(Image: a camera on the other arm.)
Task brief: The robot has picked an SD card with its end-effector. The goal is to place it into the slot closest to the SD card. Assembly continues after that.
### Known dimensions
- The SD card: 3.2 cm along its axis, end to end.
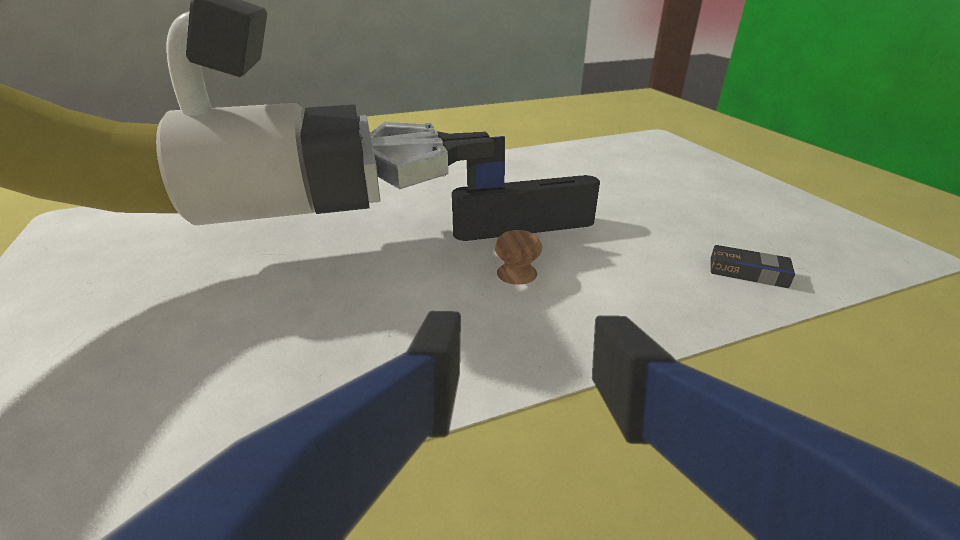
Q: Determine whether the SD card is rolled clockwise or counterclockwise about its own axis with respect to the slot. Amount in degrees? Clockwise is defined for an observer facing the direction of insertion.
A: 1 degree counterclockwise
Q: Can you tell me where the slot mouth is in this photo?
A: x=486, y=189
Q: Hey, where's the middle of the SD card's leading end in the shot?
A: x=486, y=187
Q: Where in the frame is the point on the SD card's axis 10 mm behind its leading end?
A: x=485, y=172
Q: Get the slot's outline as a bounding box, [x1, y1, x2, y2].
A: [466, 187, 505, 192]
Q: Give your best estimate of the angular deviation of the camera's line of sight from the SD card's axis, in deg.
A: 67
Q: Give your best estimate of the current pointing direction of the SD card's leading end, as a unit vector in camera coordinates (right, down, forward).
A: [0.02, 0.85, 0.53]
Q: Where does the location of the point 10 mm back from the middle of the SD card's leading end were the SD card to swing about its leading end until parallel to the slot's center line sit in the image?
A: x=486, y=172
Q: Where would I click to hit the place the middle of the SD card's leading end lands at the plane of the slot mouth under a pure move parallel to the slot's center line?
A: x=486, y=189
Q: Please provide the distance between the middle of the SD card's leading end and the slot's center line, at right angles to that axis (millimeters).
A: 0.1
